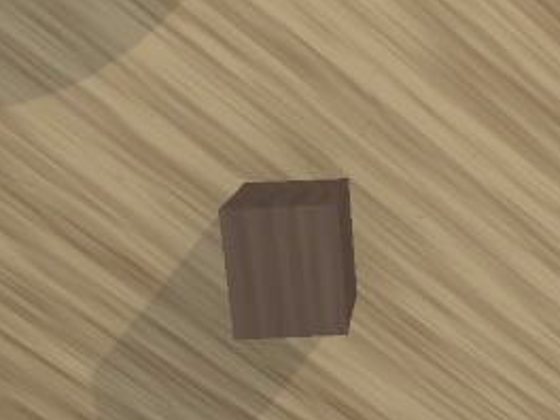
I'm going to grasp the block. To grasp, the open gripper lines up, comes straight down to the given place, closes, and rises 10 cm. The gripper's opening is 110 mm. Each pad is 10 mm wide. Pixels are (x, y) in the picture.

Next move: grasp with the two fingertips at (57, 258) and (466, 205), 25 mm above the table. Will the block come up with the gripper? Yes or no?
Yes
